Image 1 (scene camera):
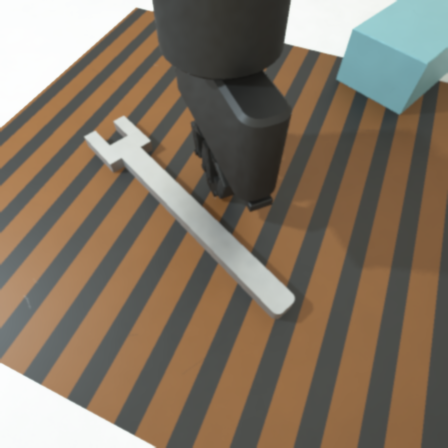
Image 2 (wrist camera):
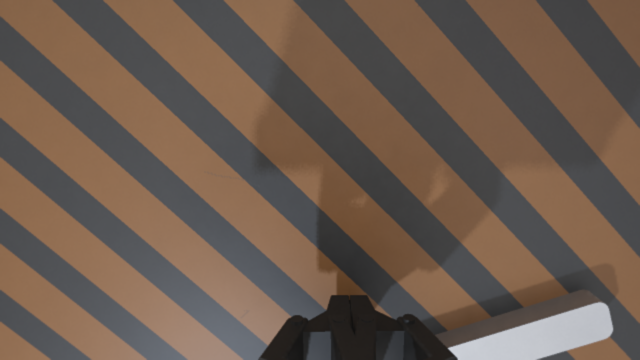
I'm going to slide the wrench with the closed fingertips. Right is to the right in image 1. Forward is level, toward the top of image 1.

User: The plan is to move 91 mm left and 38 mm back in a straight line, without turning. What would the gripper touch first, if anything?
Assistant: The wrench
